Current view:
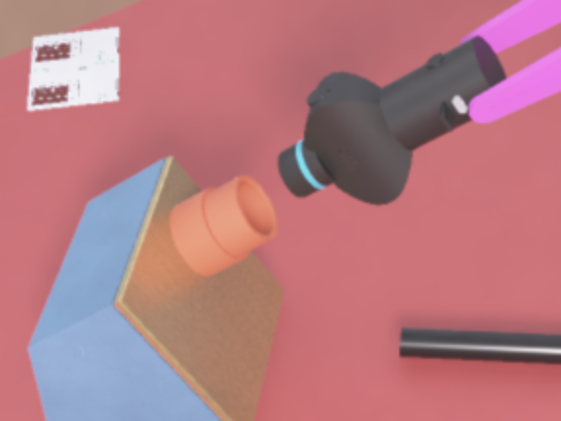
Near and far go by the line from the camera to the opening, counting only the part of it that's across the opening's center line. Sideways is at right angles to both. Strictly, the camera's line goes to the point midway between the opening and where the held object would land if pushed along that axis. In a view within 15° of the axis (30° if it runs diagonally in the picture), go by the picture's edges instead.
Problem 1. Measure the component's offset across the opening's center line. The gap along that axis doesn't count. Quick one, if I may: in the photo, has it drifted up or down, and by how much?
Up, 5.1 mm

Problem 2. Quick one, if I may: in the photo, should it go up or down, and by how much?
Down, 5.1 mm

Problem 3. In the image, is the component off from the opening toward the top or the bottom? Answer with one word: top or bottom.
top
